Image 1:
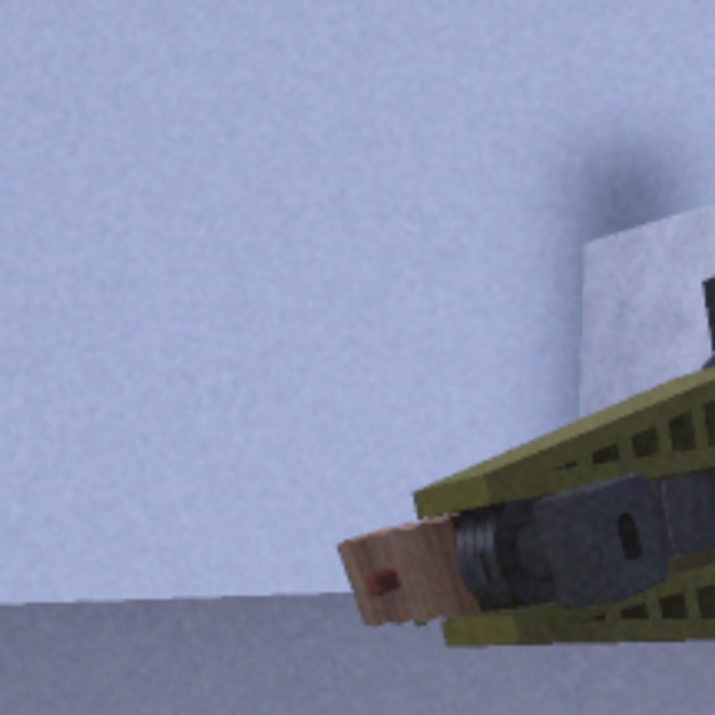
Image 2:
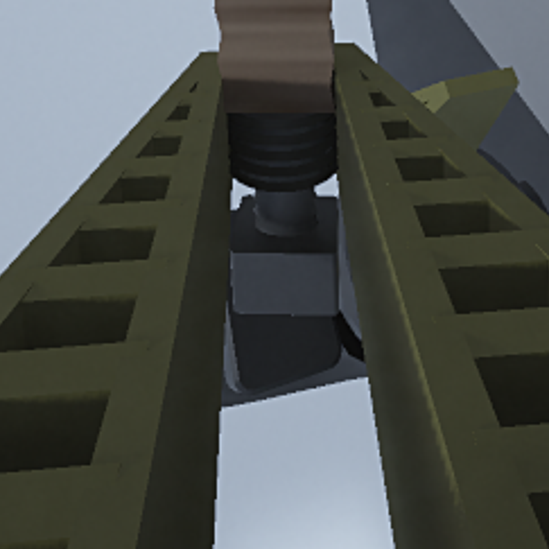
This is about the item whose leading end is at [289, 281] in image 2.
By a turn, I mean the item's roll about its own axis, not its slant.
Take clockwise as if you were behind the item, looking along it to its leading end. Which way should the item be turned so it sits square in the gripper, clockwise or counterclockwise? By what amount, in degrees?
counterclockwise, 7°
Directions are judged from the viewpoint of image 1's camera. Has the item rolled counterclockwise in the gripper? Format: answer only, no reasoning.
yes
